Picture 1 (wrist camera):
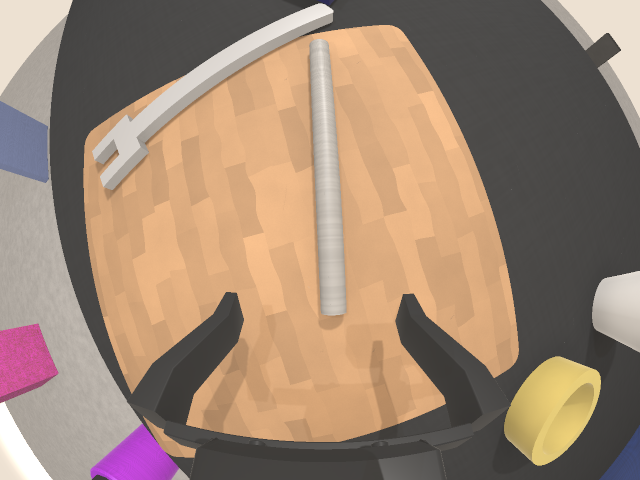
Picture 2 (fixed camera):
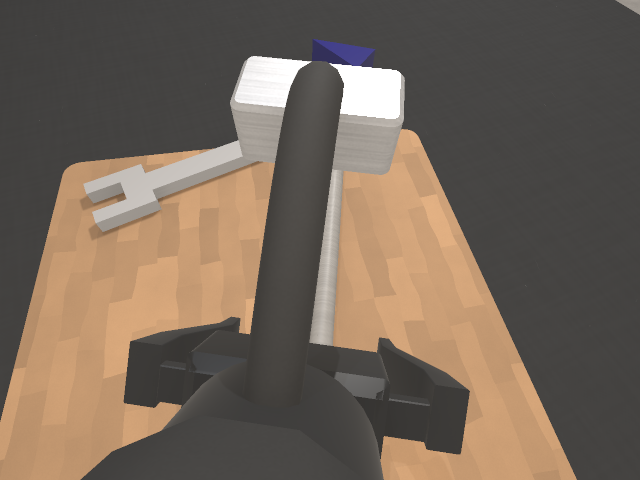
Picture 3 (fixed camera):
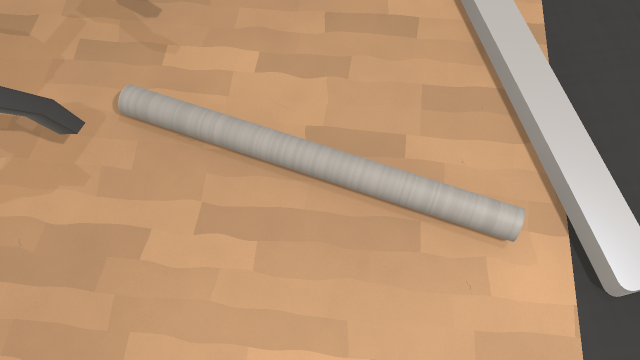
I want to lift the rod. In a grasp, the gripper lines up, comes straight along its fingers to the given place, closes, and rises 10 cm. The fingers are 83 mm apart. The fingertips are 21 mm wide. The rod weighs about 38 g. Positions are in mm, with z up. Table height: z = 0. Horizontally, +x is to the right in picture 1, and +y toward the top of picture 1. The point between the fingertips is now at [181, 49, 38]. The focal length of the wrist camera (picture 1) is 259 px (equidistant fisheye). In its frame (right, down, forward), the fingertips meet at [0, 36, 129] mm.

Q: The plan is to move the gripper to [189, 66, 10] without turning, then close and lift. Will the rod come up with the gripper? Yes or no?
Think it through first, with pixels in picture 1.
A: Open fingertips: [265, 271] and [397, 271]
Their height above the table: 10 mm
Way in: clear.
The fingers overlap it by 15 mm from their tips.
Width at the pads: 16 mm
Once gripped, the pads press on it head-on.
Weight: about 38 g
Center of mass: [325, 153]
The pads can hold that.
Answer: Yes

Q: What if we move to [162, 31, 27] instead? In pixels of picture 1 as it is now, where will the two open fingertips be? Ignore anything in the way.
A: [216, 331] and [358, 336]
